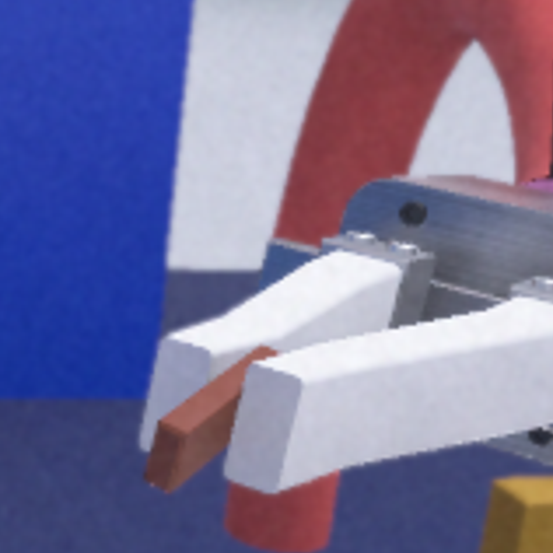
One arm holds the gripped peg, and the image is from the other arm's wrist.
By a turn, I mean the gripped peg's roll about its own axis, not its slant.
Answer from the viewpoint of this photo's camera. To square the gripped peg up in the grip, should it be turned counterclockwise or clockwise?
counterclockwise
